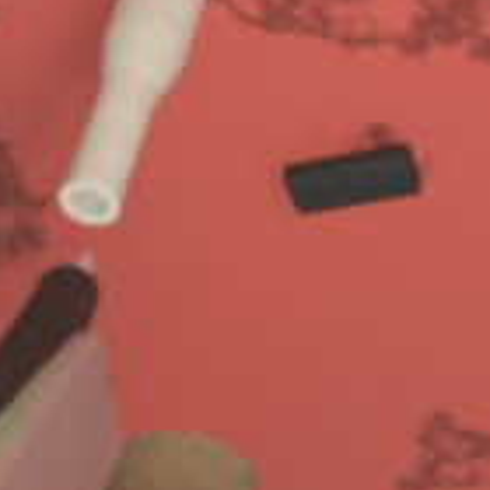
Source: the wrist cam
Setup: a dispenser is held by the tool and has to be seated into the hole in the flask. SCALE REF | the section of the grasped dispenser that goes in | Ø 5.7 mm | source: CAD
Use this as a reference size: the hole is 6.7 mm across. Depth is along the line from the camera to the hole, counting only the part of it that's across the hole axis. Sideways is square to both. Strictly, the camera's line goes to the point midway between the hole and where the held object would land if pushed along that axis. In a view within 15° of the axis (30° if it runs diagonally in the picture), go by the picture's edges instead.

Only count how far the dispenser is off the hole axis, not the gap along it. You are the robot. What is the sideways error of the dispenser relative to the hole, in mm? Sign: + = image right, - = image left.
+3 mm

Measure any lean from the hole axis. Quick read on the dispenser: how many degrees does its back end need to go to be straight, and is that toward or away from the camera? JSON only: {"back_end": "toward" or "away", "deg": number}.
{"back_end": "away", "deg": 33.0}
